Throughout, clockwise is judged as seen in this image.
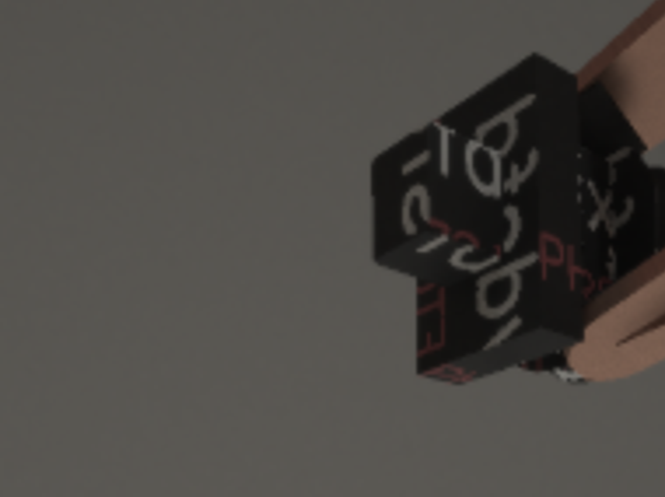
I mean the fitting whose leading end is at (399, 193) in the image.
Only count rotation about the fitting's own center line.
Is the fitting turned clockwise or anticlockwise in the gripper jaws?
Clockwise
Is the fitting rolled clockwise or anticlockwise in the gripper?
Clockwise
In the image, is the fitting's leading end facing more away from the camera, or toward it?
Toward
